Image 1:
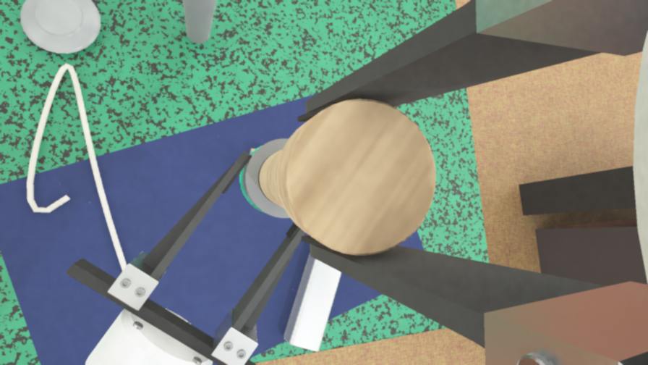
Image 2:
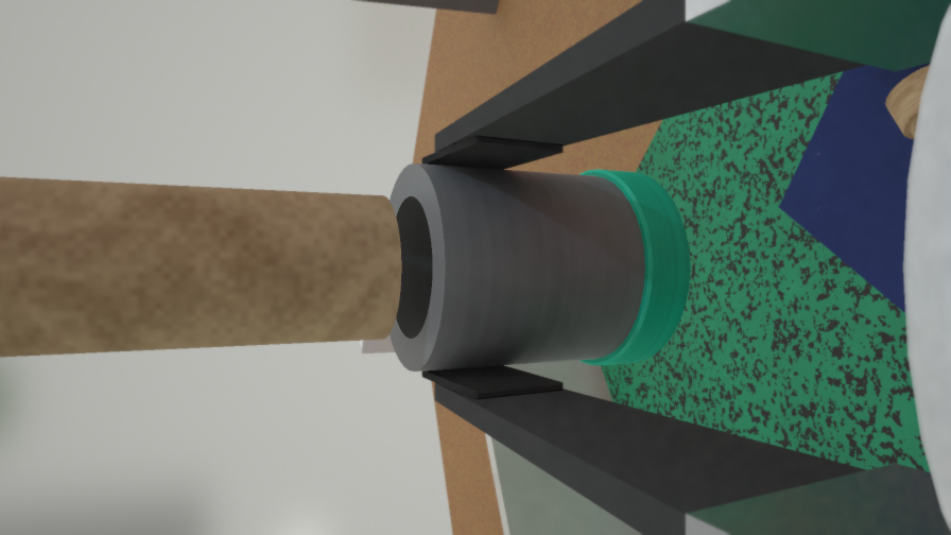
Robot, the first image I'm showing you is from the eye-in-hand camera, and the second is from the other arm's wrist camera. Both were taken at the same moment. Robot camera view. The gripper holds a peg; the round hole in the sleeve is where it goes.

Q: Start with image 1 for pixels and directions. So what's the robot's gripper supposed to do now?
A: It's lined up and straight, so slide it straight in.

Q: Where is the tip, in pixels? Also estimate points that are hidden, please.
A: (287, 178)

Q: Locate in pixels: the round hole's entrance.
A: (285, 178)

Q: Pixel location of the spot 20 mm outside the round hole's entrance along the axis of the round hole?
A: (291, 178)

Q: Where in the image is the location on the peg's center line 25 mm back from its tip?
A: (294, 178)

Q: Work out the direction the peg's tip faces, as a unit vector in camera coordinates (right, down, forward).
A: [-0.22, -0.01, 0.98]

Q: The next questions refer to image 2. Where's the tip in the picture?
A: (380, 267)

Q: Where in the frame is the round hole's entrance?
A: (408, 267)

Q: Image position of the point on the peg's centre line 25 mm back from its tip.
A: (246, 267)

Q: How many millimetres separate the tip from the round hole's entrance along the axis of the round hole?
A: 5.8 mm

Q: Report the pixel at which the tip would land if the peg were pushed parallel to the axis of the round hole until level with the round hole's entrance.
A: (408, 267)

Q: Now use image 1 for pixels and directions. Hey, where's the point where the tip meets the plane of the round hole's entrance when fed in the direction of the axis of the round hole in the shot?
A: (285, 178)
